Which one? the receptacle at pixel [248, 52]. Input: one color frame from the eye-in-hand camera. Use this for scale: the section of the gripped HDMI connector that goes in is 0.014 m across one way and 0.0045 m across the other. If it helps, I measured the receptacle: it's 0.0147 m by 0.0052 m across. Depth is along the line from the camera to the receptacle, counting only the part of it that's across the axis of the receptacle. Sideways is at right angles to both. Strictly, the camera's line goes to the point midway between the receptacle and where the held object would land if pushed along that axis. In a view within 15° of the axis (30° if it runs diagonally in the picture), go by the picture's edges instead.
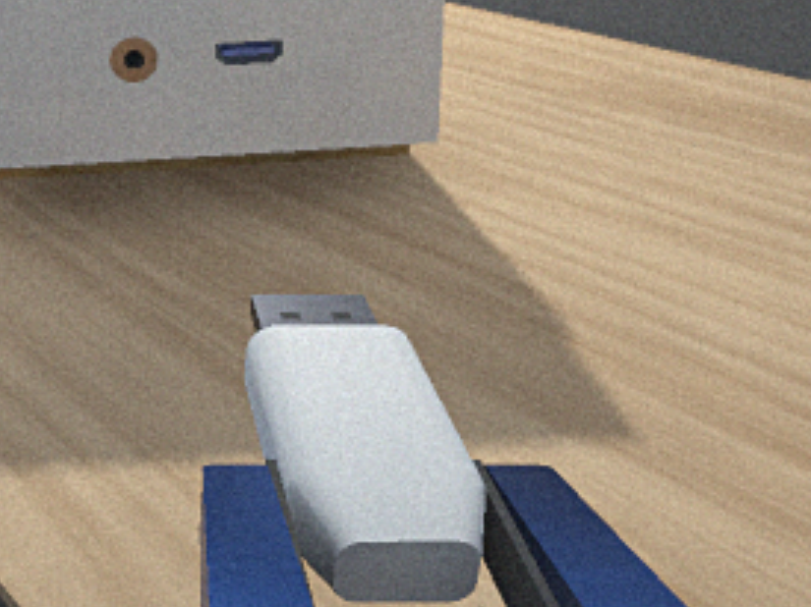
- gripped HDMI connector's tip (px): [305, 308]
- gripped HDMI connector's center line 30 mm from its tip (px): [388, 525]
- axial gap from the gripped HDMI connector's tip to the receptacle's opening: 81.6 mm
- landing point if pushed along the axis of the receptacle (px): [209, 56]
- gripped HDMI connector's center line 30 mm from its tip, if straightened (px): [387, 524]

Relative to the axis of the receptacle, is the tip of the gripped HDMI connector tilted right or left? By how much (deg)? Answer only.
0°

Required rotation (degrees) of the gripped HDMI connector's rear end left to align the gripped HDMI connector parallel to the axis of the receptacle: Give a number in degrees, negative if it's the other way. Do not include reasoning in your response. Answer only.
0

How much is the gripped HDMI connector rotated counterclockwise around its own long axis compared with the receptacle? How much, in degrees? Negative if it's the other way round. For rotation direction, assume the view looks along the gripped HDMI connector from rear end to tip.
-4
